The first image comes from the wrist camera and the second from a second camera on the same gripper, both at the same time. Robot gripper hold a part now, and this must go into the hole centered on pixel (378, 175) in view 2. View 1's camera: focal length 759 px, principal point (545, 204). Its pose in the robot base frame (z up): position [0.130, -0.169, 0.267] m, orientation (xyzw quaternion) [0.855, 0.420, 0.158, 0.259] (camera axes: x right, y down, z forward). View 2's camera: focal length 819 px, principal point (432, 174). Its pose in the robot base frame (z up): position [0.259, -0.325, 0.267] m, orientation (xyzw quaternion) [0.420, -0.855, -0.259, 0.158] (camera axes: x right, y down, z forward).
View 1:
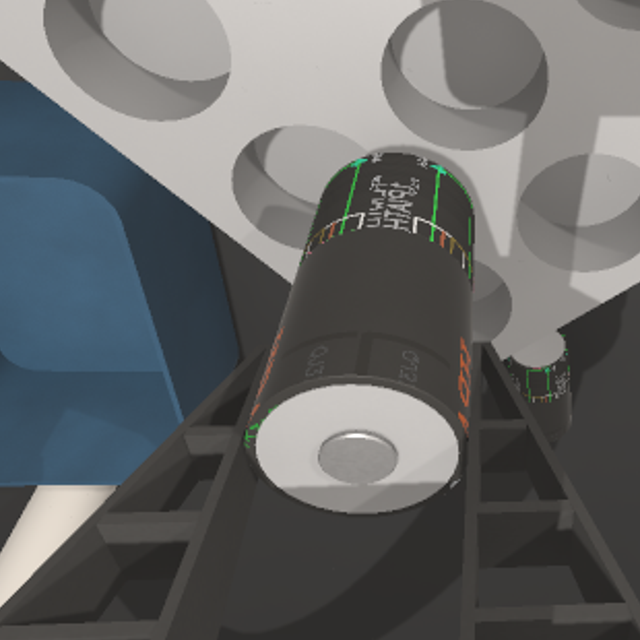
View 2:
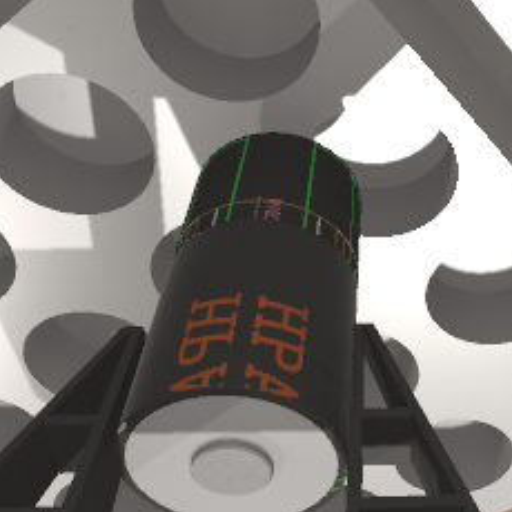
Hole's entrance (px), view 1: (311, 192)
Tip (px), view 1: (397, 217)
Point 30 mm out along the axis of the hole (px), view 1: (280, 280)
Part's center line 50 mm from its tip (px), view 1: (368, 397)
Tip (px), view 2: (279, 199)
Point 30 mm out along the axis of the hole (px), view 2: (378, 270)
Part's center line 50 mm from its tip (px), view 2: (244, 401)
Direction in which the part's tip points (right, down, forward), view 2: [-0.04, -0.59, 0.81]
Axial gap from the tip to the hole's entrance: 9 mm
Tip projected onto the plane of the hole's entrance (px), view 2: (283, 173)
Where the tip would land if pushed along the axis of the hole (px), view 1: (402, 193)
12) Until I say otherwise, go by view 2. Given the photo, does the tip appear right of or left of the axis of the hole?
Left
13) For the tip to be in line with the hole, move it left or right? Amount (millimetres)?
Right, 20 mm
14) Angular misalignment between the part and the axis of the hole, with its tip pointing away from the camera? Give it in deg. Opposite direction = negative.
-1
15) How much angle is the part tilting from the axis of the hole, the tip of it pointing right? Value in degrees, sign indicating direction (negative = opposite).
1
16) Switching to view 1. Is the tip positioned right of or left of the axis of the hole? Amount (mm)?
Right, 19 mm
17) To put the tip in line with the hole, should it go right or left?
Left
